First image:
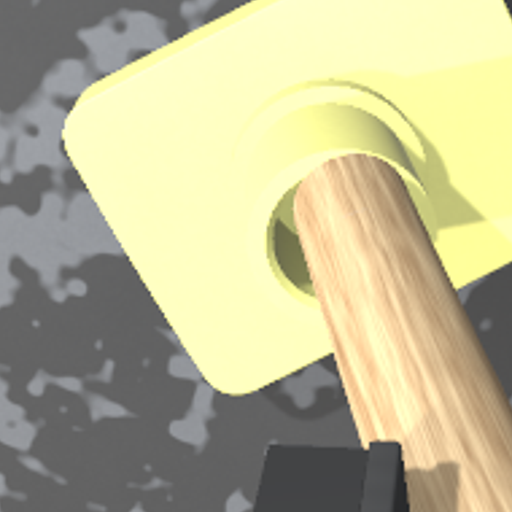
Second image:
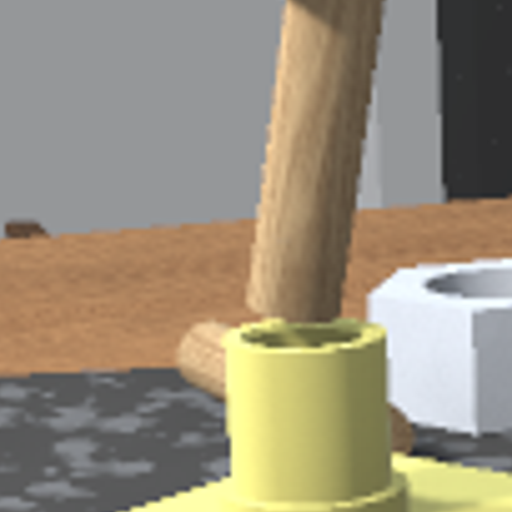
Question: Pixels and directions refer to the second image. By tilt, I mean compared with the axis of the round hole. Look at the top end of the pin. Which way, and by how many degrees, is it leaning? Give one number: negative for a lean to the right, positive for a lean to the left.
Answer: -10°
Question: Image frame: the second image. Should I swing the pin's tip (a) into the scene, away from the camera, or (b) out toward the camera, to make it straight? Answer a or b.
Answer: b
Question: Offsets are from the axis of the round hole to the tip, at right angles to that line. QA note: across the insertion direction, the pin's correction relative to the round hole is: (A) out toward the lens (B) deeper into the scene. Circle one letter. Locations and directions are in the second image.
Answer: A
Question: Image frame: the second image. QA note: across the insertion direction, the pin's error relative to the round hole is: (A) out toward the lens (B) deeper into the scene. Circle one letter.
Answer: B
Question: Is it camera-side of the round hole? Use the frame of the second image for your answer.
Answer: No.
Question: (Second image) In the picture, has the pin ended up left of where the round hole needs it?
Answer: Yes
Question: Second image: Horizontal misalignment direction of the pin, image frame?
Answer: left
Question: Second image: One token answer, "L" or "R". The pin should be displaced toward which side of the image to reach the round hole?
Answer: R
